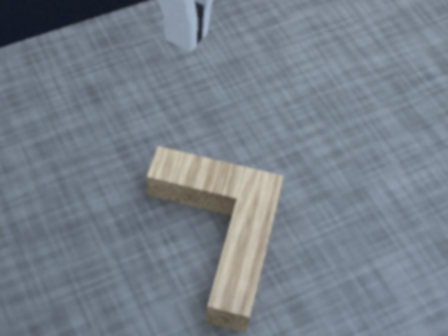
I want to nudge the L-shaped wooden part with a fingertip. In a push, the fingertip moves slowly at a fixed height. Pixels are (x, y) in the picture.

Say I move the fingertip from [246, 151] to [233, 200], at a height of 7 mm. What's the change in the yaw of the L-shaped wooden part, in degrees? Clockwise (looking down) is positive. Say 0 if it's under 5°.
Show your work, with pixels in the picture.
In the picture, it goes mostly down.
The center of mass is at [227, 221].
The push's line passes through the center of mass.
Pushing down, through the center of mass, slides it with almost no turn.
Answer: 0
